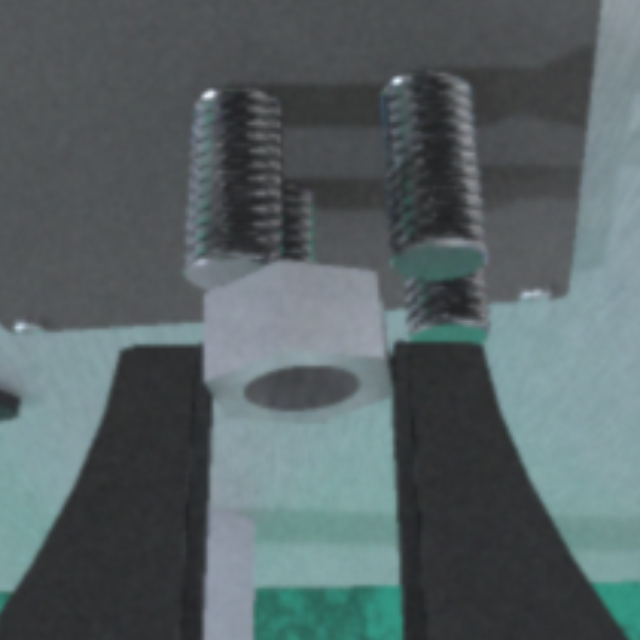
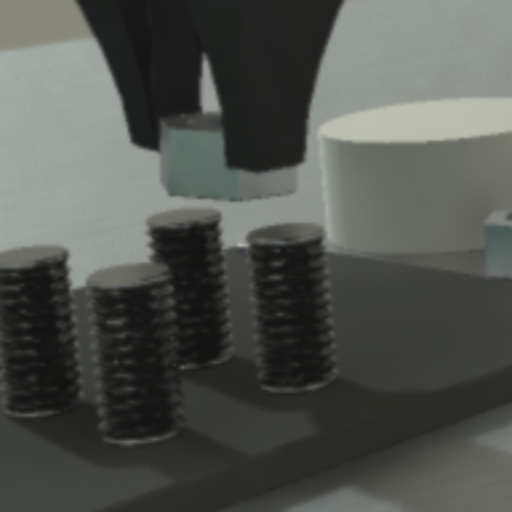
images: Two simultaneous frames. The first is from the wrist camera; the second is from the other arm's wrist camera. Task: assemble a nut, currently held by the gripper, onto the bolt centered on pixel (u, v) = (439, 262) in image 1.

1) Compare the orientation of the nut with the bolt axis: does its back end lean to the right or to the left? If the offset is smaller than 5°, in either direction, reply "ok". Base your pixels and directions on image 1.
ok
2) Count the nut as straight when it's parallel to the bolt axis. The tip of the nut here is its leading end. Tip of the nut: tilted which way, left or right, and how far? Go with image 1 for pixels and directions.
4° to the left
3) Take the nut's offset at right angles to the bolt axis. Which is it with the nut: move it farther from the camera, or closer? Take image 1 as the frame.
Move it farther from the camera, 1 mm.
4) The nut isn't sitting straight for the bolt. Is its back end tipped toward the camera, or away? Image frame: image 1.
Toward
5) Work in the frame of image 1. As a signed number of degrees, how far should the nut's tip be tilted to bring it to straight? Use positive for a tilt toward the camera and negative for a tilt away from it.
+5°
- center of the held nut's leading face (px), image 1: [297, 300]
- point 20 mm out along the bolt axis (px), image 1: [456, 481]
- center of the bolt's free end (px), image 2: [284, 230]
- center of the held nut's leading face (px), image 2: [227, 188]
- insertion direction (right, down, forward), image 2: [0.07, 0.99, 0.12]
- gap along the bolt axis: 4 mm
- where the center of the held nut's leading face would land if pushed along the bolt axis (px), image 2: [230, 216]
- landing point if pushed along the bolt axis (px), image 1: [296, 263]
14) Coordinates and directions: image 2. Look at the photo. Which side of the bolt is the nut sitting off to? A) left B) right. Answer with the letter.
A
